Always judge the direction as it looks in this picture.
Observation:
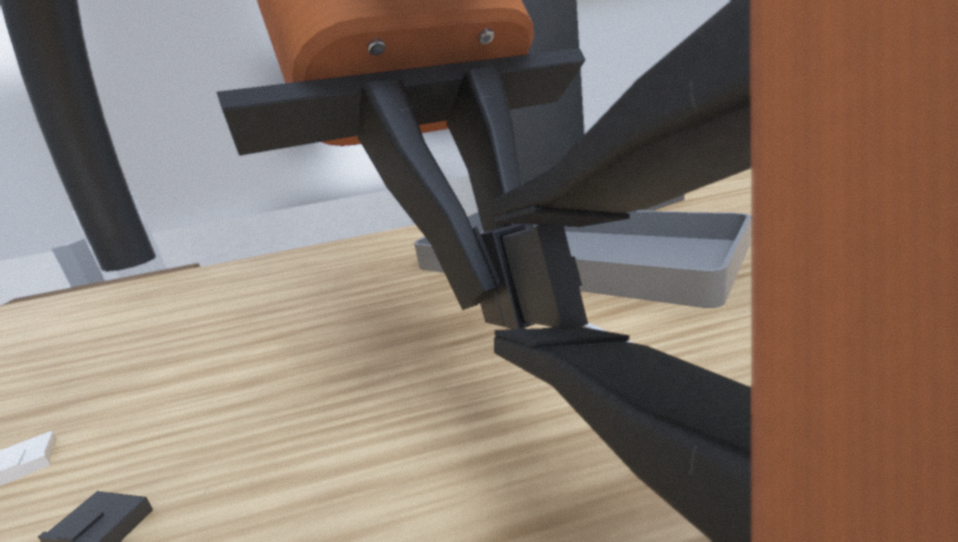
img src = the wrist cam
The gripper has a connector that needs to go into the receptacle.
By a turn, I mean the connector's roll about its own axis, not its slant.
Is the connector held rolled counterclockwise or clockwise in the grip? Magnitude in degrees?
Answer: 16.9° counterclockwise
